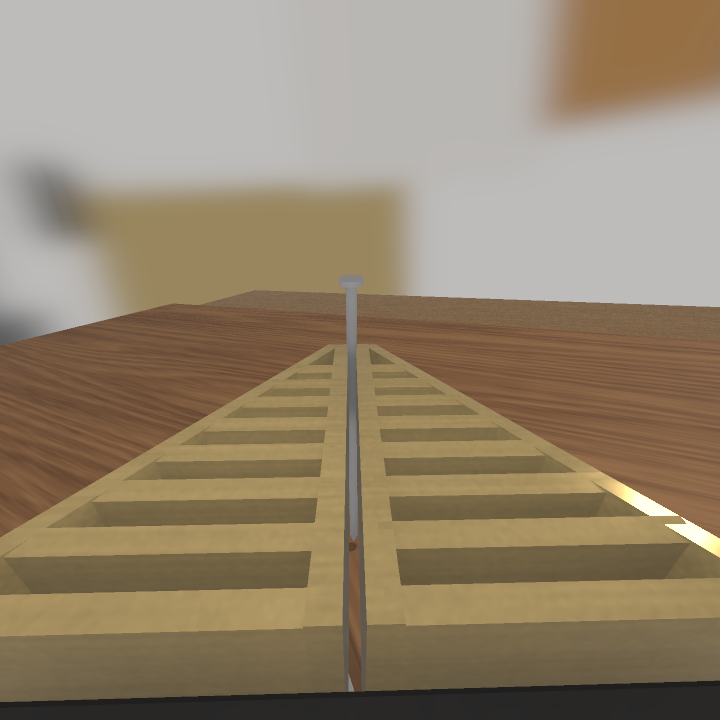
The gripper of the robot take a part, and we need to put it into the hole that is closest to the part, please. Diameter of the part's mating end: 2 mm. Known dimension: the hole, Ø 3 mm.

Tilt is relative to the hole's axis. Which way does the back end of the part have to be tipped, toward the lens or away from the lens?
Away from the lens
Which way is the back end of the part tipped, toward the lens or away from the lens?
Toward the lens
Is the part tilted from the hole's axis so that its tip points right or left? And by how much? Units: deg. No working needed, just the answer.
Left, 3°
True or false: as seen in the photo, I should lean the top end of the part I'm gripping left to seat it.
True
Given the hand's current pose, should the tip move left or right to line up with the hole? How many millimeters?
Left, 0.9 mm
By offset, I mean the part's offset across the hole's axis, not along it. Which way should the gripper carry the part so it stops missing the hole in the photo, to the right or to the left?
It should carry it to the left.
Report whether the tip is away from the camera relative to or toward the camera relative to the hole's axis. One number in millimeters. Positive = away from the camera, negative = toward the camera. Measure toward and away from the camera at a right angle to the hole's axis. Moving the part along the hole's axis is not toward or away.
-1.4
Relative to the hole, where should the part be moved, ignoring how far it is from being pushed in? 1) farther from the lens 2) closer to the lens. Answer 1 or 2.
1
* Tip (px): (353,540)
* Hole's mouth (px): (350,545)
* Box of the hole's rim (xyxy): [345, 541, 356, 550]
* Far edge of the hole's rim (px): (350,541)
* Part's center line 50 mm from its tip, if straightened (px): (338,377)
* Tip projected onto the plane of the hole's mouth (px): (354,549)
